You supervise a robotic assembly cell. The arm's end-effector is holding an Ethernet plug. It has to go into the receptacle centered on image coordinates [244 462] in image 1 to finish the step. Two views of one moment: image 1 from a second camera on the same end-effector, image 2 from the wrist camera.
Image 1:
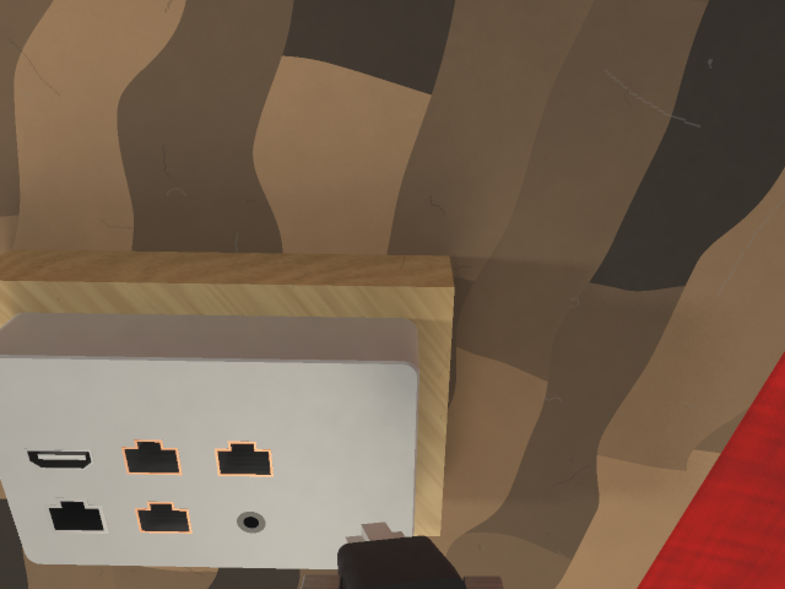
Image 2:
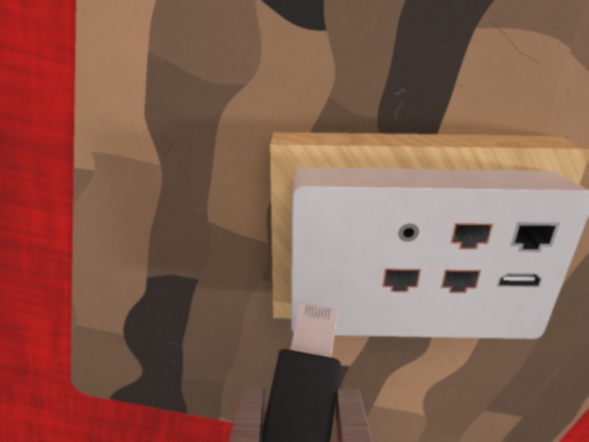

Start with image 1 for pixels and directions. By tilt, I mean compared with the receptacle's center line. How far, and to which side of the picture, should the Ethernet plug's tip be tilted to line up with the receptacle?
5° to the right

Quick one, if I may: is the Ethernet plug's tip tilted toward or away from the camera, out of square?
Away

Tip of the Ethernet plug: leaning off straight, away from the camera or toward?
Away

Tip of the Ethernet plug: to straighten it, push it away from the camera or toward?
Toward

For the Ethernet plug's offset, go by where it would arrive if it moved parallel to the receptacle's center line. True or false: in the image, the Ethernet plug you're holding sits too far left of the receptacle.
False

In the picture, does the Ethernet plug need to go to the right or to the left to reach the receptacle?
It needs to go to the left.

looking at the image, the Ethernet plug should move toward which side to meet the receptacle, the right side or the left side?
the left side
